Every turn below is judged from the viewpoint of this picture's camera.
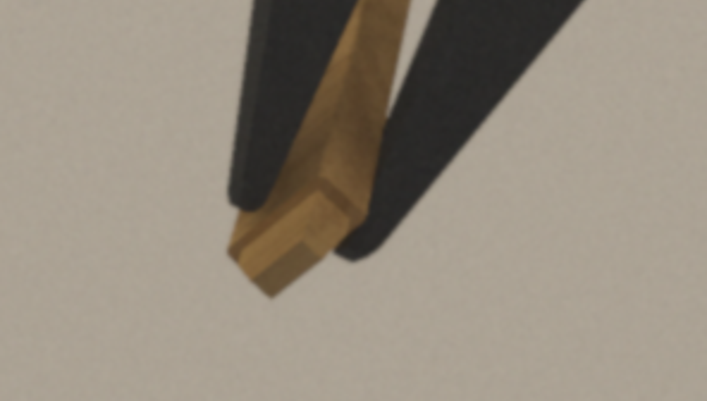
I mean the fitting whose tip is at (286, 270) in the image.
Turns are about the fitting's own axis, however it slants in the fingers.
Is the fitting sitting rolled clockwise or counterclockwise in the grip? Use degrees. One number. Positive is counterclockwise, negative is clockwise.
-19
